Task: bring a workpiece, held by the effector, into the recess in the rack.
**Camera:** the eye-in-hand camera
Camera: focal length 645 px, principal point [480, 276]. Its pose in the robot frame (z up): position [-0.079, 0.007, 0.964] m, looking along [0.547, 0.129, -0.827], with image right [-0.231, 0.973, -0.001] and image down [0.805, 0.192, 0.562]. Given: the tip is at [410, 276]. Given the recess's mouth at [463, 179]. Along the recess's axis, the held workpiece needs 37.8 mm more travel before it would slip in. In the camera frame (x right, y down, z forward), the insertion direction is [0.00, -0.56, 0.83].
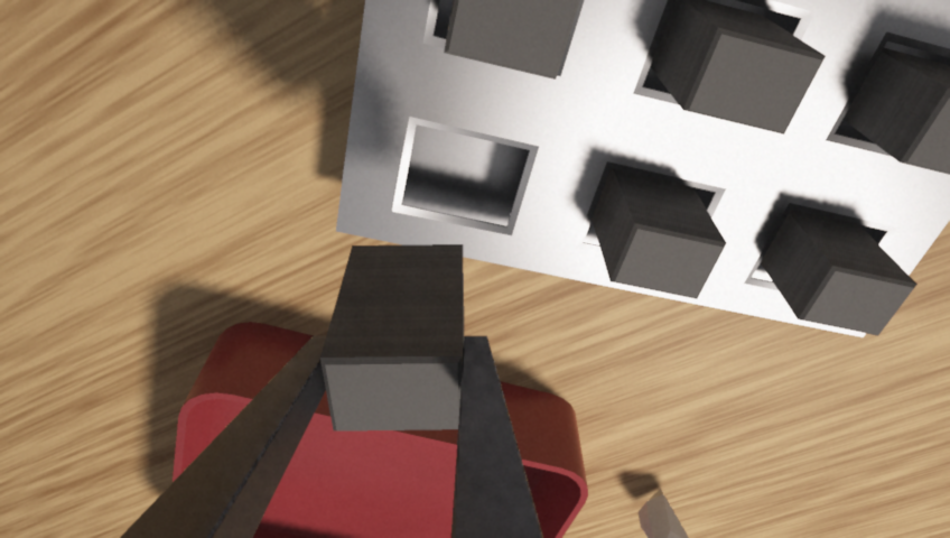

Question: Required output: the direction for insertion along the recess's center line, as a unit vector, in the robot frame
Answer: [0.00, 0.00, -1.00]
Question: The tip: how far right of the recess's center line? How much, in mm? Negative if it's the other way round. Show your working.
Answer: Tip at [410, 276], recess at [463, 179]
Gap along the axis ≈ 37.8 mm
Pushed straight in, it lands at [422, 200]
Its miss has a component of 38.7 px left
Scale that way ≈ 3.64 px/mm
Offset = 38.7 / 3.64 = 10.6 mm
Final answer: -10.6
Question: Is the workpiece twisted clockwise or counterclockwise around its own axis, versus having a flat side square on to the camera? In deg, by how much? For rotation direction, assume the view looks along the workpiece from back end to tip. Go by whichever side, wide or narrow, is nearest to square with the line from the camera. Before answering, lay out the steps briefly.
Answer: Across its tip, its midline runs from [360, 277] to [459, 275]
Square to the camera, that would run from [360, 270] to [459, 282]
So it's rolled about 9° counterclockwise
Final answer: Counterclockwise, 9 degrees
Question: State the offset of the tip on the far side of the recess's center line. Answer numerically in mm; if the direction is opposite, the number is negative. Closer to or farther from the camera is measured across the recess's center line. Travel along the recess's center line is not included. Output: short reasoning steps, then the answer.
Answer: Tip at [410, 276], recess at [463, 179]
Gap along the axis ≈ 37.8 mm
Pushed straight in, it lands at [422, 200]
Its miss has a component of 25.1 px farther from the camera
Scale that way ≈ 3.27 px/mm
Offset = 25.1 / 3.27 = 7.7 mm
Final answer: +7.7
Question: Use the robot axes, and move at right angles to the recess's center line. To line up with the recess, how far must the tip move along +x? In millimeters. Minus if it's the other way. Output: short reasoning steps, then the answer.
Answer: Move right ≈ 10.6 mm, along [-0.10, 0.99, 0.00]
Move farther from the camera ≈ -7.7 mm, along [0.99, 0.10, 0.00]
x: 10.6 × -0.1 + -7.7 × 0.99 = -8.7 mm
Final answer: -8.7
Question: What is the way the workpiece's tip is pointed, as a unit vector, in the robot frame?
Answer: [0.02, -0.02, -1.00]
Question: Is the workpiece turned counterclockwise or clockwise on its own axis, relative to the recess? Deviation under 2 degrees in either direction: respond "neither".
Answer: Counterclockwise
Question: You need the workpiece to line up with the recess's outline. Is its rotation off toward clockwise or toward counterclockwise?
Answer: It's off toward counterclockwise.
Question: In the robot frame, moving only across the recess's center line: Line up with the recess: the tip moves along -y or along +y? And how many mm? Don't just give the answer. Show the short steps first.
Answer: Move right ≈ 10.6 mm, along [-0.10, 0.99, 0.00]
Move farther from the camera ≈ -7.7 mm, along [0.99, 0.10, 0.00]
y: 10.6 × 0.99 + -7.7 × 0.1 = 9.7 mm
Final answer: +y, 9.7 mm
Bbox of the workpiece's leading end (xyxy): [357, 245, 460, 305]
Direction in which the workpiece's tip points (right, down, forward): [-0.02, -0.55, 0.83]
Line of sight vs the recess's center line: 26 degrees
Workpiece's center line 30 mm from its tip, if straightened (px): [396, 364]
